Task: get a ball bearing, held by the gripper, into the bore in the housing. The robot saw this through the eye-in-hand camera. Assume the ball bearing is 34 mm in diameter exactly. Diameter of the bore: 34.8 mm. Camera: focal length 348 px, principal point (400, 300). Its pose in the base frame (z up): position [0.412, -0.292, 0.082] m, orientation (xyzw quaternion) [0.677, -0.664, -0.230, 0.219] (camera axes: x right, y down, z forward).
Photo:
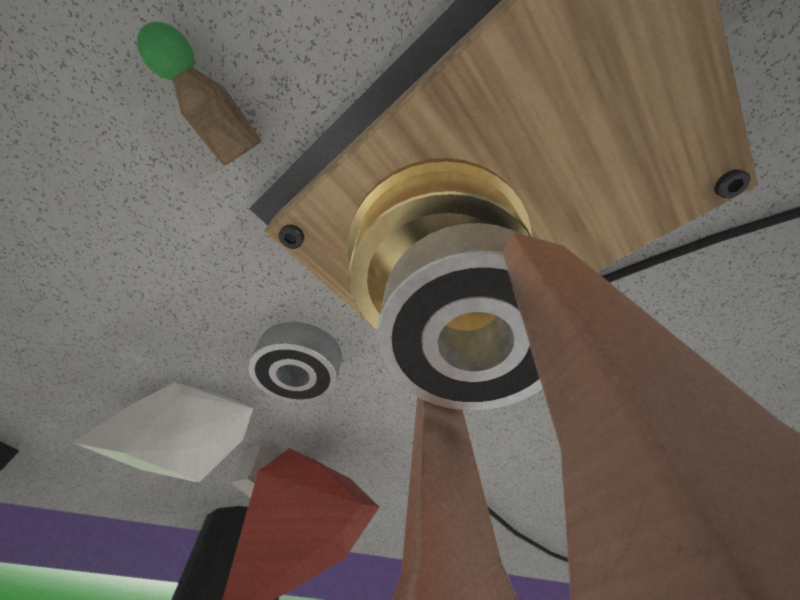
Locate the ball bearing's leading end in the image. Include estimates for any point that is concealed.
(468, 304)

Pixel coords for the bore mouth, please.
(442, 284)

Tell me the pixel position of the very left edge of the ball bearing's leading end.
(386, 317)

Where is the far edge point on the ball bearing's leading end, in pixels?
(477, 367)

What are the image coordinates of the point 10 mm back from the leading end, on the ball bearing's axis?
(473, 335)

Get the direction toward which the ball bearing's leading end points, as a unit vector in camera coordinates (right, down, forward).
[0.06, -0.52, 0.85]

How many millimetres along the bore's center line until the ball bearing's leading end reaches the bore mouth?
10.8 mm

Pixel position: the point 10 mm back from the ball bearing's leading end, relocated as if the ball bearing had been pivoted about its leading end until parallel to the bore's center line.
(475, 339)

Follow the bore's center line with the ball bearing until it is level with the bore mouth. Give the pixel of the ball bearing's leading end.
(461, 275)

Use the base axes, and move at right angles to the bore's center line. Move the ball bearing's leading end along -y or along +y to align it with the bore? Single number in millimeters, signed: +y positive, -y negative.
+4.1

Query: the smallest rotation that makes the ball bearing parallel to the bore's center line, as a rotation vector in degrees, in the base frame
[3, -5, 0]

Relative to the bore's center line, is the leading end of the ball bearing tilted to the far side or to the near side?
Far side

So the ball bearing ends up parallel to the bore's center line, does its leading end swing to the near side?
Yes

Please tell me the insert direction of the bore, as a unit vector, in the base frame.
[0.00, 0.00, -1.00]

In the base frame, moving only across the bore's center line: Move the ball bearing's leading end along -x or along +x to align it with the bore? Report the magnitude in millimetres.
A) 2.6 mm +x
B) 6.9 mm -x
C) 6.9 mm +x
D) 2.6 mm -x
D

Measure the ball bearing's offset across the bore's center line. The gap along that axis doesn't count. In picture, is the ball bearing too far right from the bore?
Yes

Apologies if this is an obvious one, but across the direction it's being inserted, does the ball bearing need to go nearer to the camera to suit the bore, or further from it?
further

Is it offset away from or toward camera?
Toward

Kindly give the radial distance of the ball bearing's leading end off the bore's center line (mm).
4.9
